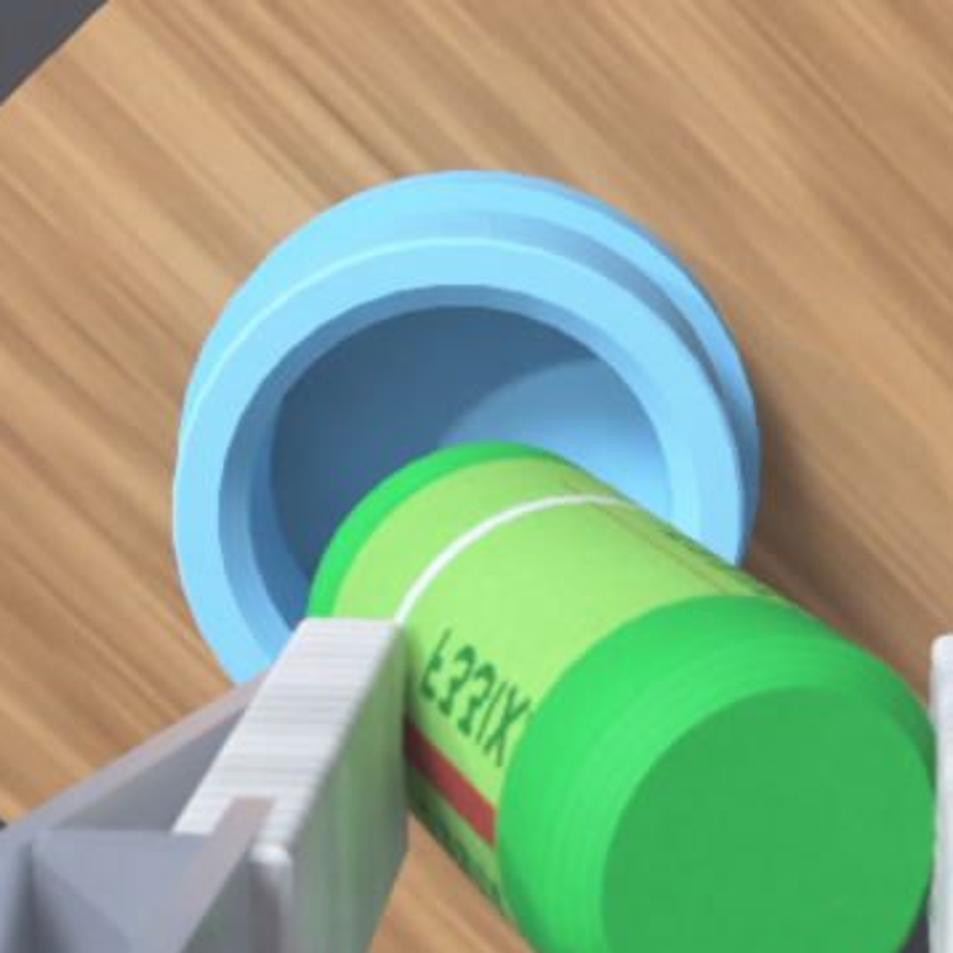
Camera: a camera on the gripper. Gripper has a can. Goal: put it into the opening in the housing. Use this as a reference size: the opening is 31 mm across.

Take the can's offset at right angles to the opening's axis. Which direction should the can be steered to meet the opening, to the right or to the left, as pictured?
It should be steered to the left.
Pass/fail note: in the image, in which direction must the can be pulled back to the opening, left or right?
Left
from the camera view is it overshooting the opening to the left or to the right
to the right
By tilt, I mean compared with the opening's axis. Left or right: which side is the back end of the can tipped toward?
Right
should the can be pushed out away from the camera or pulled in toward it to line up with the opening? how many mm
pushed out away from the camera, 0.6 mm
